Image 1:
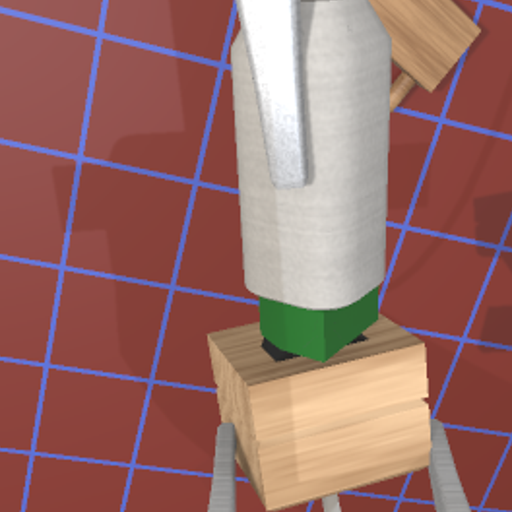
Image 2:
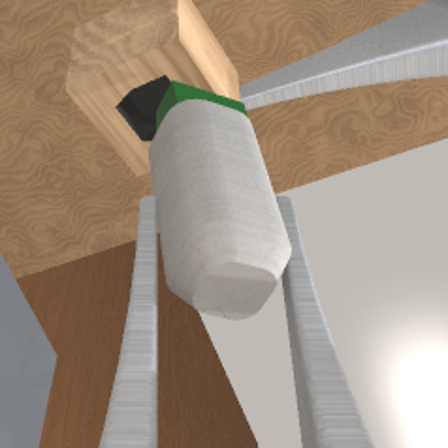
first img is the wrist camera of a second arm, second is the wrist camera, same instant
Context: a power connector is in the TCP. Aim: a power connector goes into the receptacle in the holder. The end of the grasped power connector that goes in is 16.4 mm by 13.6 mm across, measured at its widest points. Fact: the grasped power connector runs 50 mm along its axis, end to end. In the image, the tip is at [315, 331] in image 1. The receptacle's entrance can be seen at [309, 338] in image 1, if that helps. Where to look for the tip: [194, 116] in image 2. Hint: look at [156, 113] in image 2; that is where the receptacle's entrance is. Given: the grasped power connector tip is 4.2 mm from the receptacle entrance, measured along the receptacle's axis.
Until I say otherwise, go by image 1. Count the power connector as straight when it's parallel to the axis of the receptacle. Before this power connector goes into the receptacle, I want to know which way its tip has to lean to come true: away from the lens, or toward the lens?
Toward the lens
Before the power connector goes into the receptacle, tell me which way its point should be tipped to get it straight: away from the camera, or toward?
Toward
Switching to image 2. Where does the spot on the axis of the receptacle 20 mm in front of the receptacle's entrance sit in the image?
[155, 179]
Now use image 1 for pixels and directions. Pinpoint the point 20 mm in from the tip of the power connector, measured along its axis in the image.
[313, 212]
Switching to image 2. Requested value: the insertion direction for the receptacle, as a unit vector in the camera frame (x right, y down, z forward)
[0.02, -0.68, 0.73]
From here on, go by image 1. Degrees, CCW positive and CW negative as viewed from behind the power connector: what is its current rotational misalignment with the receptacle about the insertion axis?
36°
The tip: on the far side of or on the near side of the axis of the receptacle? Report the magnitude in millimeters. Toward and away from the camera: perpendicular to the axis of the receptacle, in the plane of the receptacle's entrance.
8 mm to the near side
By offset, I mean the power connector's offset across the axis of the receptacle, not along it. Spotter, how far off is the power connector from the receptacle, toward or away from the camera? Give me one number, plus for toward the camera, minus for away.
+8 mm
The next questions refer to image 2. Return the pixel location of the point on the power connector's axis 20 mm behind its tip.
[207, 175]
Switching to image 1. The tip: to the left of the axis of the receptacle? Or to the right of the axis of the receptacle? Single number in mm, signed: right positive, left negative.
1
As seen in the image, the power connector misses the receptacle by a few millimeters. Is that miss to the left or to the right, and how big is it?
To the right, 1 mm
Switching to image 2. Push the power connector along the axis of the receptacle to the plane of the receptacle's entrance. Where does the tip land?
[193, 103]
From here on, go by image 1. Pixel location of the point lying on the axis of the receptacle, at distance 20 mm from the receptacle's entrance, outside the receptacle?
[295, 224]
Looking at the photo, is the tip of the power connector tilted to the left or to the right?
To the left.
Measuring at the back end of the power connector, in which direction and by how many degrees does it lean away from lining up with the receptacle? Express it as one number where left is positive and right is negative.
-5°
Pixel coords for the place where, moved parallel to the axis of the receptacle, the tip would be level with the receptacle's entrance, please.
[318, 355]
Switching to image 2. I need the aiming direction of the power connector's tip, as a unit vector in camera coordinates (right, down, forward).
[-0.09, -0.59, 0.80]
